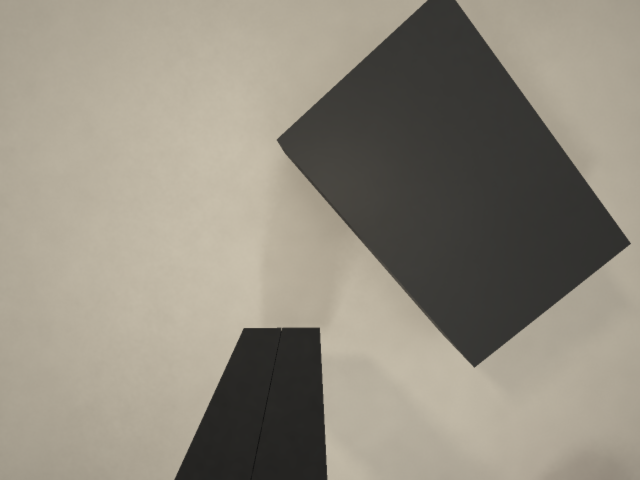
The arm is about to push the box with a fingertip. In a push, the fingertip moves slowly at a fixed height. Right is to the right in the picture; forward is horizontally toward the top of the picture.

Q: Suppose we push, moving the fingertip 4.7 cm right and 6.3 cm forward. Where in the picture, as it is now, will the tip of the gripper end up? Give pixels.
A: (430, 169)

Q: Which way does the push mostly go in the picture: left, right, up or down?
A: up

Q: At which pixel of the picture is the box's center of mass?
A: (442, 194)

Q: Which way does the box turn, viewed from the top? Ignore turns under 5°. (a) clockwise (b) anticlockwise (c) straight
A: a
